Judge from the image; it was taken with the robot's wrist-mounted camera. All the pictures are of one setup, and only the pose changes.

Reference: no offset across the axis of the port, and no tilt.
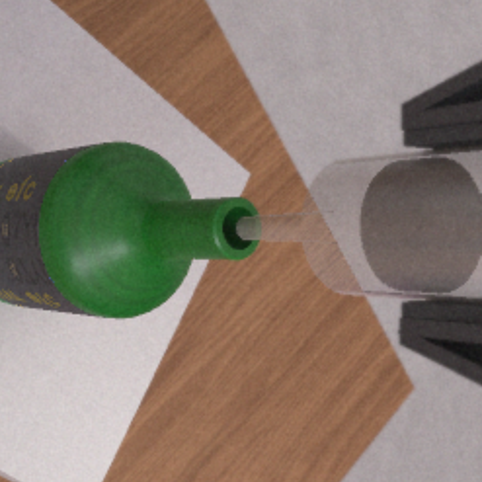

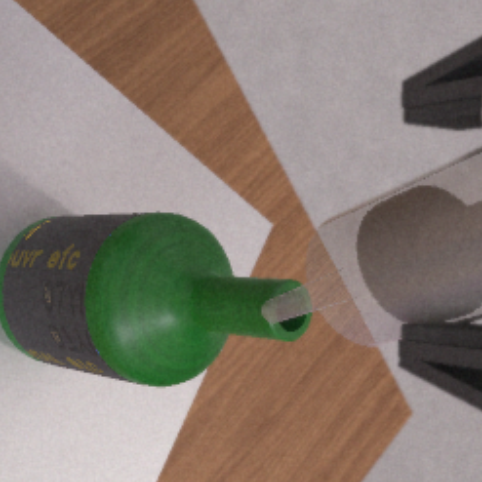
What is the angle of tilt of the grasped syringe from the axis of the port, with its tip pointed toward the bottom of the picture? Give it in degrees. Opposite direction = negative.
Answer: 15.3

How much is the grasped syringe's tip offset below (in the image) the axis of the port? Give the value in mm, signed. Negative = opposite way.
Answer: 0.5

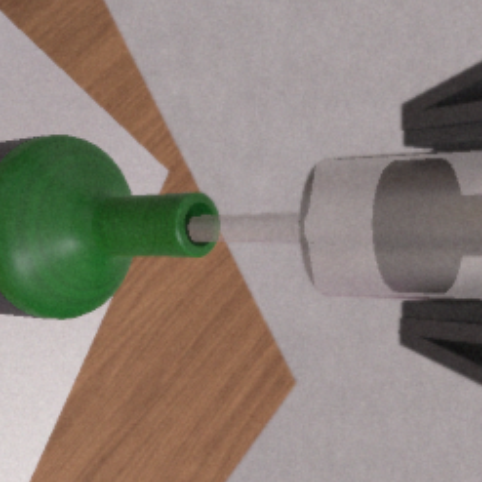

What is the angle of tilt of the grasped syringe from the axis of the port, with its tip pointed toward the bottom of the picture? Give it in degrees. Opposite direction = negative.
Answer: -0.2

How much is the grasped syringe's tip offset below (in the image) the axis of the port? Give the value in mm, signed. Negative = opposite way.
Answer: 0.6

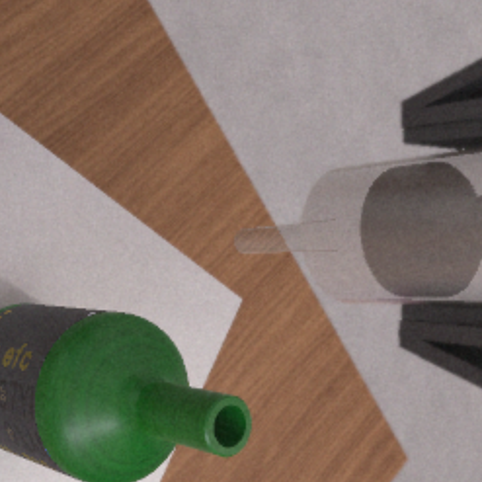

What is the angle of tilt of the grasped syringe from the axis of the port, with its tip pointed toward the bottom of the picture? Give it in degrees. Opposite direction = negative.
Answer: 1.6

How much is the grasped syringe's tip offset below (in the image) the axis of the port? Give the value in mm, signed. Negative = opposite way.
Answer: -32.0

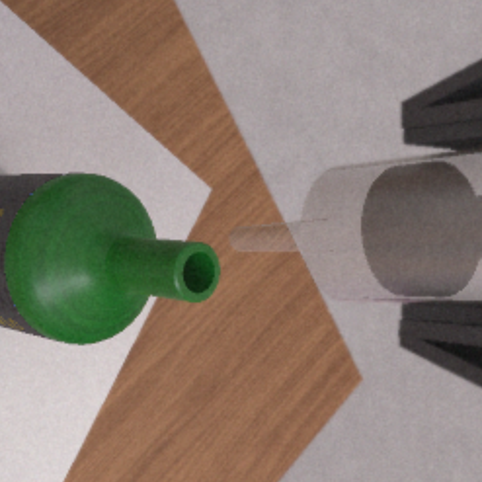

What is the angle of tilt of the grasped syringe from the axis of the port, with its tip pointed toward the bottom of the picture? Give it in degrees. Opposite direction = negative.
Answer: 4.7

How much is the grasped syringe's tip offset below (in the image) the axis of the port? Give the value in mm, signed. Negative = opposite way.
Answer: -6.5

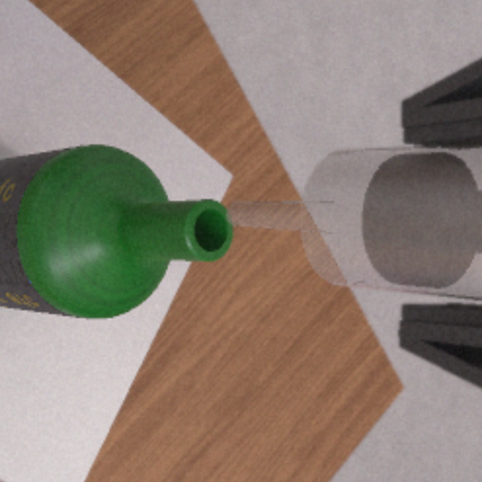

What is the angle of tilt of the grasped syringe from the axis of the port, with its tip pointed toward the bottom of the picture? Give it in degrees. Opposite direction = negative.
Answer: -2.8

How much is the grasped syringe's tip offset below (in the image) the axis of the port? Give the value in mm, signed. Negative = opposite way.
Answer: -2.7

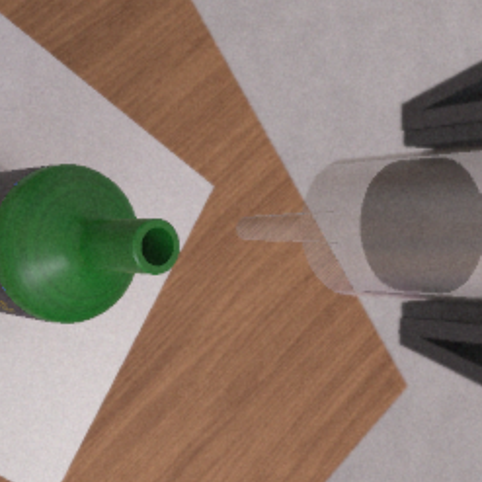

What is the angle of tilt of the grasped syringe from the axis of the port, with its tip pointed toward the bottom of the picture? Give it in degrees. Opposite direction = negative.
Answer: 0.7

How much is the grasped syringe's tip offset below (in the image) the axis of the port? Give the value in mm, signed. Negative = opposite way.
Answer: -3.6

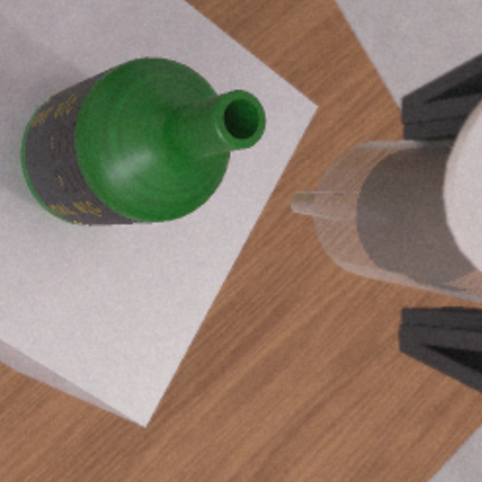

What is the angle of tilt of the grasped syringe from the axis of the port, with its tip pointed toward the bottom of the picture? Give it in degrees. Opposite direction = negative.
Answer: -4.0

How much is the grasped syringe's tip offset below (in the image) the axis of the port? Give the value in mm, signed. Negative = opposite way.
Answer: 16.2
